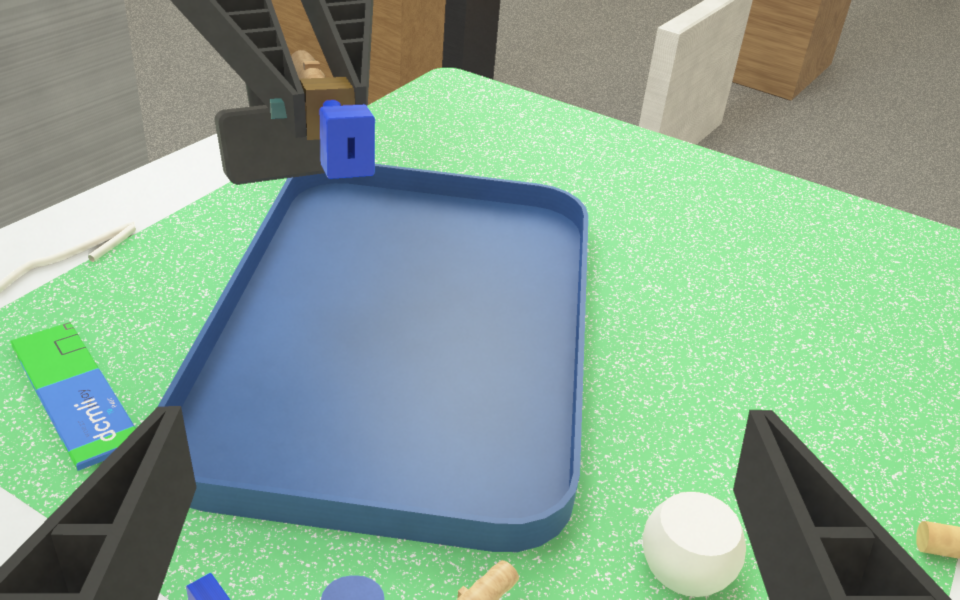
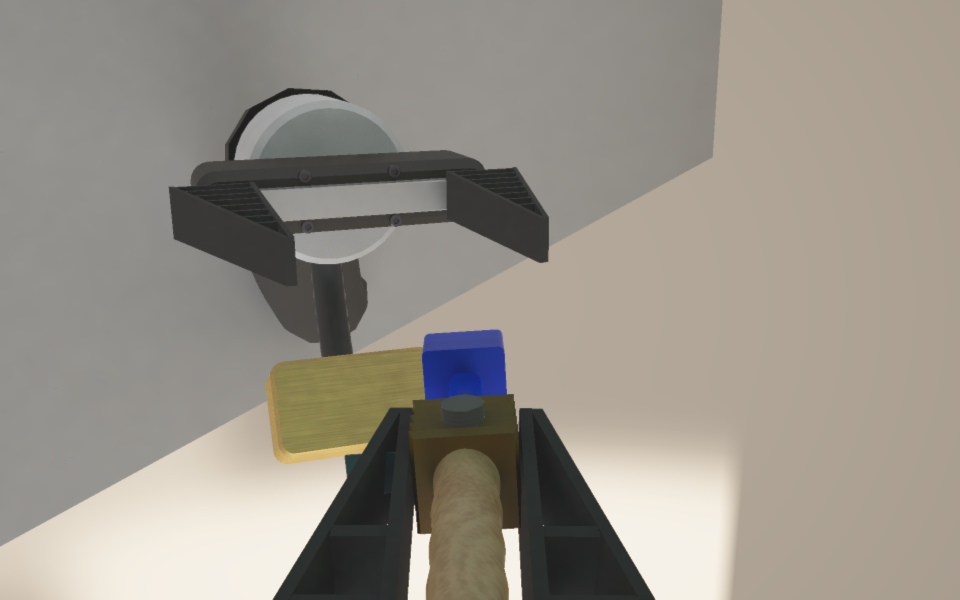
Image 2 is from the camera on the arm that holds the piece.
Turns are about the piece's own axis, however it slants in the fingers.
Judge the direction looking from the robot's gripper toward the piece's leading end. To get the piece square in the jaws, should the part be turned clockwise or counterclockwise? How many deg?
Clockwise, 4°
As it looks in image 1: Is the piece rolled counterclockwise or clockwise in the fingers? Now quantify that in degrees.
Clockwise, 4°
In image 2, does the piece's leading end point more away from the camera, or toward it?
Away
